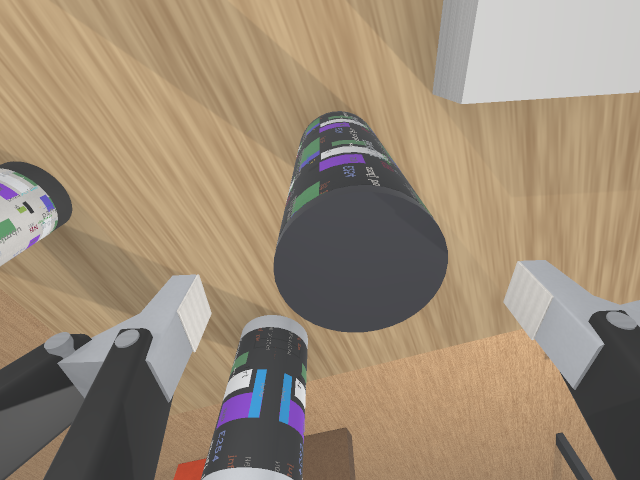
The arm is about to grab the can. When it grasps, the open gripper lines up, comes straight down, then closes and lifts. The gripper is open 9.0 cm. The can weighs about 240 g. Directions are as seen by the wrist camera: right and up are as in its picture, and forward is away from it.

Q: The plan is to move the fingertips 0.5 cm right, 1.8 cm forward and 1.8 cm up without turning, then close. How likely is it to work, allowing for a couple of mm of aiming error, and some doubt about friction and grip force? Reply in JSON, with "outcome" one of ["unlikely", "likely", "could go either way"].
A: {"outcome": "likely"}

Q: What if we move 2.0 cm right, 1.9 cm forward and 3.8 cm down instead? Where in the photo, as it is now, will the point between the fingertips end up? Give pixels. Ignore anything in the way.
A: (404, 384)
